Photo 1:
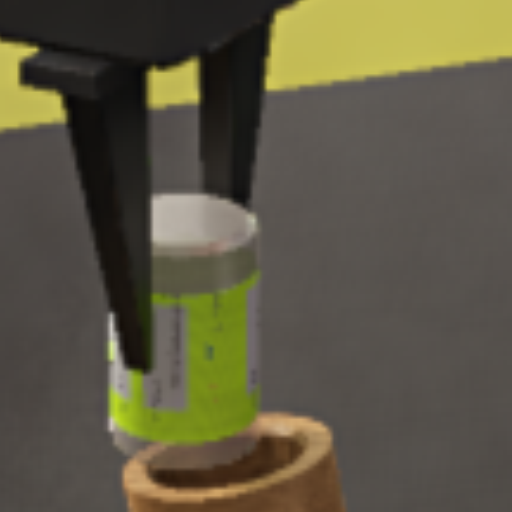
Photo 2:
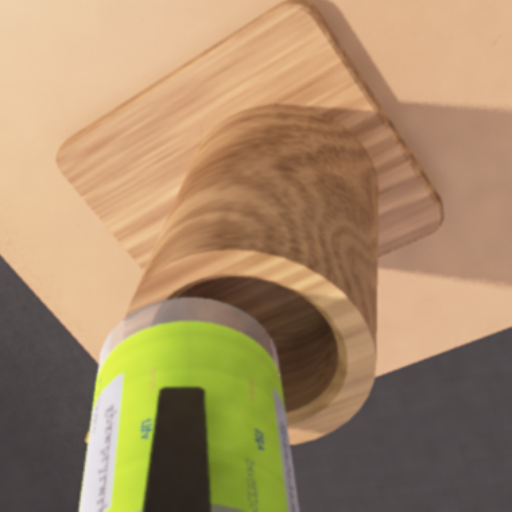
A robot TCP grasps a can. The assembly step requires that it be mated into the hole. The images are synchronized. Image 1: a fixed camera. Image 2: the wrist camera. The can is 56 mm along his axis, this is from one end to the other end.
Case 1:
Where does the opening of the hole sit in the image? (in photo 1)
(227, 456)
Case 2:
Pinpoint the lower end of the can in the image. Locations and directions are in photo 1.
(185, 442)
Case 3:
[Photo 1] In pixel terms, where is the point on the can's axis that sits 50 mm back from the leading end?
(182, 242)
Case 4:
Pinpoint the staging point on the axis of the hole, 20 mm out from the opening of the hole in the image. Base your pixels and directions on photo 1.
(211, 375)
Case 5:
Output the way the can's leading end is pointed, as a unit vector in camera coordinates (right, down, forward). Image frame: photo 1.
[-0.02, 0.90, 0.44]
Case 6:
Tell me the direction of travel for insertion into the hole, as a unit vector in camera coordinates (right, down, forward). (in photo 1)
[0.16, 0.93, 0.34]
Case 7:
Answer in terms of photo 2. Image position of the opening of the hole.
(246, 355)
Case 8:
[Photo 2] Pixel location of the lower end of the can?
(188, 360)
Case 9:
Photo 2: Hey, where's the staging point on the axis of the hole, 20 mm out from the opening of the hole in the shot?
(228, 435)
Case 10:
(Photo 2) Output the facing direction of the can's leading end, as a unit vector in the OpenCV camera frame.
[-0.01, -0.51, 0.86]
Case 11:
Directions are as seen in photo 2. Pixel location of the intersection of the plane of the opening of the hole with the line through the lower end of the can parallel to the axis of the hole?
(192, 348)
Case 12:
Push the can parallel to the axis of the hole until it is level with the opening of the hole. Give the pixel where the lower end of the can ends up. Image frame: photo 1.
(188, 454)
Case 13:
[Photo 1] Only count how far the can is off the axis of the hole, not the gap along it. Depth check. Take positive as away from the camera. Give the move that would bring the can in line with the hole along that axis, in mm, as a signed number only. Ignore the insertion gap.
-6
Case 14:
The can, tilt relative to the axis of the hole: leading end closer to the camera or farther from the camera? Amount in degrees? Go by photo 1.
farther, 8 deg
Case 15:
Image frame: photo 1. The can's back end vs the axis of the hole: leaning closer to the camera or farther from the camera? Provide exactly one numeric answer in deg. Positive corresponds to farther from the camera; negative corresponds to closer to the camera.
-8
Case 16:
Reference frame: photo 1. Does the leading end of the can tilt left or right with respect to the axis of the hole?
left
